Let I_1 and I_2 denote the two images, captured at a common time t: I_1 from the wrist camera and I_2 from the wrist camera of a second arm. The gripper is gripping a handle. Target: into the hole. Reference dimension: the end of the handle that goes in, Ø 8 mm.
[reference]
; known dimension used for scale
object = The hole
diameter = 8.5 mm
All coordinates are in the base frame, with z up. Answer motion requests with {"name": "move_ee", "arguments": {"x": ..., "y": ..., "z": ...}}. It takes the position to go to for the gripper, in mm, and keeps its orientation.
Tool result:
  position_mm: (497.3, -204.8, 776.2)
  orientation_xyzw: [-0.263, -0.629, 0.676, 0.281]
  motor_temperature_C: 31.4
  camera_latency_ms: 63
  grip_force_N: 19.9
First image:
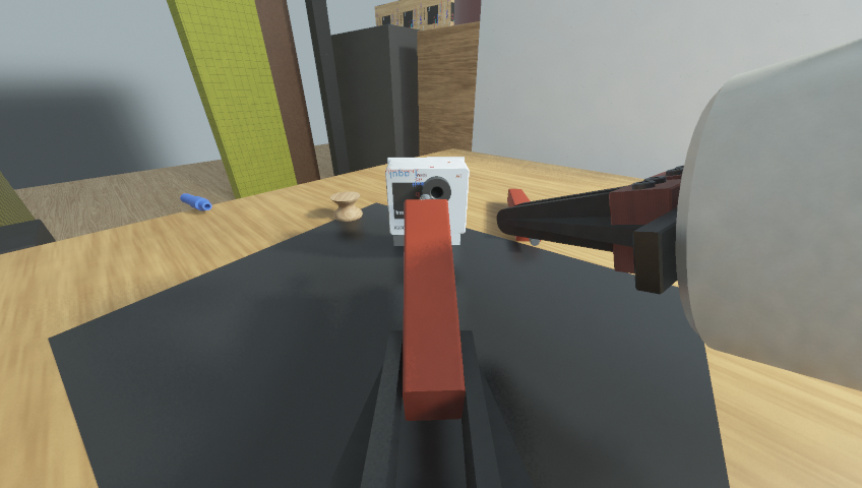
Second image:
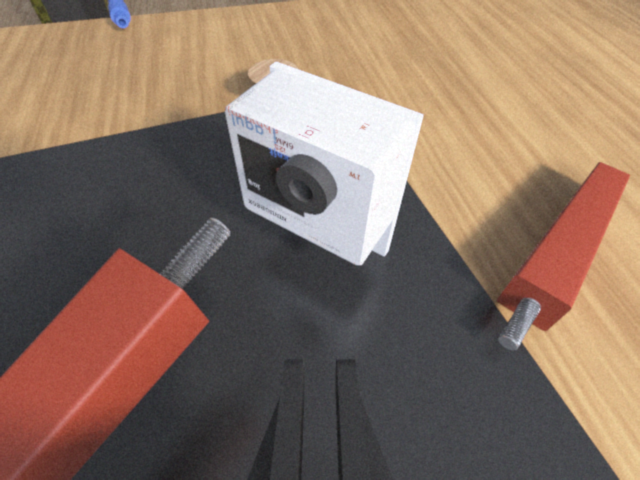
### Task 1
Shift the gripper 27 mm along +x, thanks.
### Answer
{"name": "move_ee", "arguments": {"x": 524.3, "y": -204.8, "z": 776.2}}
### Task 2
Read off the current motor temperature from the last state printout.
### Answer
31.4 C
